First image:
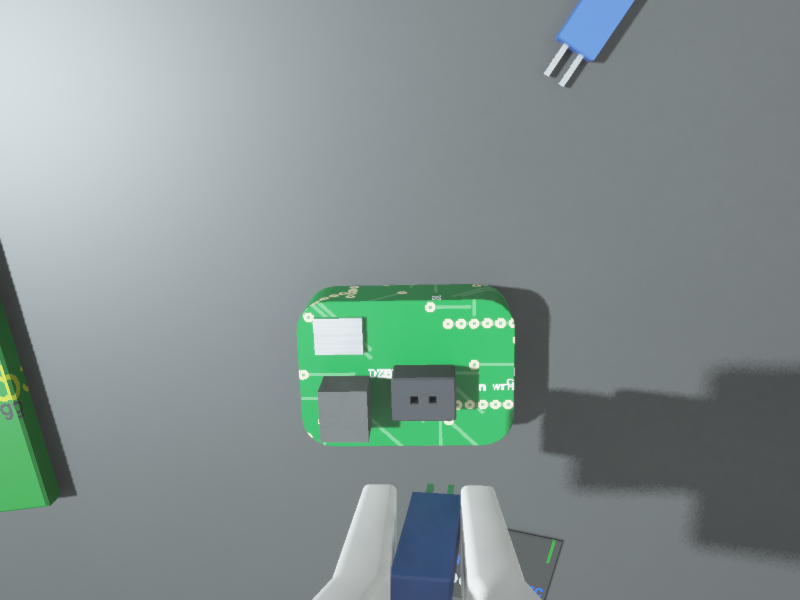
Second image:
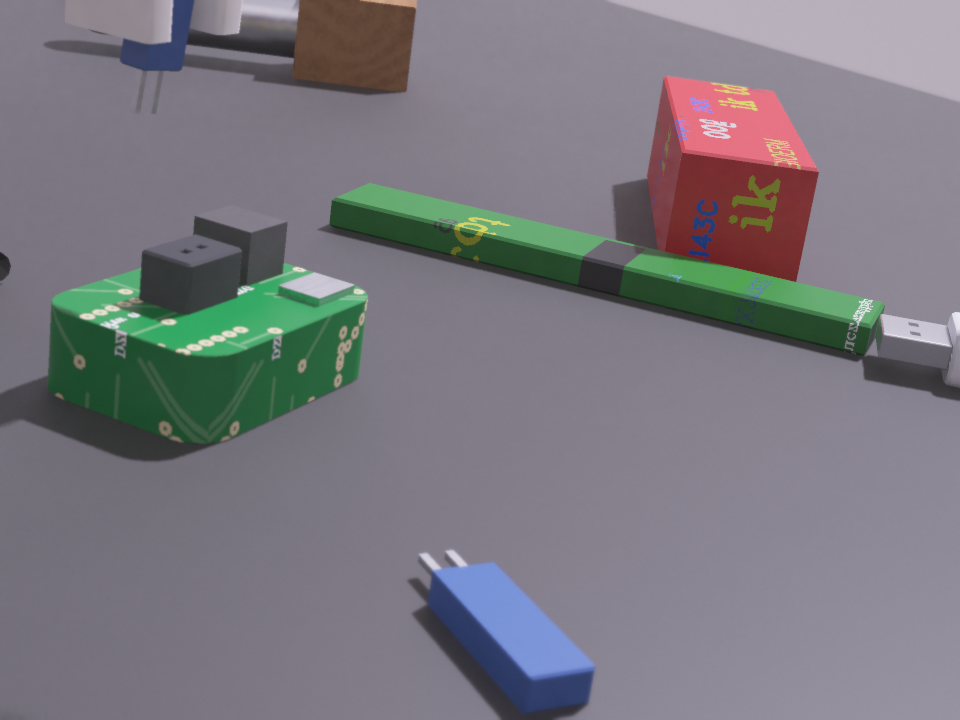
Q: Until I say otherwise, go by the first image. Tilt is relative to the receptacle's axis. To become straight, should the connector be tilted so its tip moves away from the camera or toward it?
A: It should be tilted so its tip moves toward the camera.

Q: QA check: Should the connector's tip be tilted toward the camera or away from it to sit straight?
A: The tip should be tilted 3° toward the camera.

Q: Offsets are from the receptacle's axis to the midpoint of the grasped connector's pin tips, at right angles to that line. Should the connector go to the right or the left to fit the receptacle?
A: It should go to the left.

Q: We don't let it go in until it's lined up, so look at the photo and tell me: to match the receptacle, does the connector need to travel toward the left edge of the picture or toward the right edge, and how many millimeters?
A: Toward the left edge, 3 mm

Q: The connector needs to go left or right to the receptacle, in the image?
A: Left

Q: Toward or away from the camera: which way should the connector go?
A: Toward the camera

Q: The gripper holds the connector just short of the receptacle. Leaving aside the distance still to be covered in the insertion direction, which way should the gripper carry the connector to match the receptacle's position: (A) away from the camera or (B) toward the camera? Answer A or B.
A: B

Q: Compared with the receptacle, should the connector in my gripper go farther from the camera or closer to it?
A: It should go closer to the camera.

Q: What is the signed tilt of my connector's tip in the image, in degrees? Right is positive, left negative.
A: 6°

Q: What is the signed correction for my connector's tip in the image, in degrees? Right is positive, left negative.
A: -6°

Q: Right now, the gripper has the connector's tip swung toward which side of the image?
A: Right
